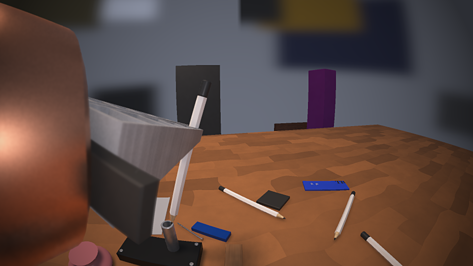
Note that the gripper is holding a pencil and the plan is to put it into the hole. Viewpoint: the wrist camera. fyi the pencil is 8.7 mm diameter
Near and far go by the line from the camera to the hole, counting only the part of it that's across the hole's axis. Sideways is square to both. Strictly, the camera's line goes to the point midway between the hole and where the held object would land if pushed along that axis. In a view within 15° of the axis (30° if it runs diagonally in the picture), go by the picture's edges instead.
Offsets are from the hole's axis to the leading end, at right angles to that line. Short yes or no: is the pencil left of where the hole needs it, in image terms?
No
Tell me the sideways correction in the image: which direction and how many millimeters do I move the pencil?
Left, 5 mm
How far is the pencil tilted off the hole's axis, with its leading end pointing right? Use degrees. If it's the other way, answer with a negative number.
-19
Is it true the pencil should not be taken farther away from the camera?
No
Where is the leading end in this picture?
(171, 224)
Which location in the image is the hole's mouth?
(167, 224)
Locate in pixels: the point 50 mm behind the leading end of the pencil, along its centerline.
(180, 182)
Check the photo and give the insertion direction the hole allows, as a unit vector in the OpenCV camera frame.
[0.01, 0.98, 0.22]
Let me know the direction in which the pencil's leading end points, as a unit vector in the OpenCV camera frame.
[-0.28, 0.96, 0.08]
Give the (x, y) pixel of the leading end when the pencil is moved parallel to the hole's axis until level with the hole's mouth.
(172, 226)
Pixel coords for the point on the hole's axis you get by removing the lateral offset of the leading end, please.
(166, 222)
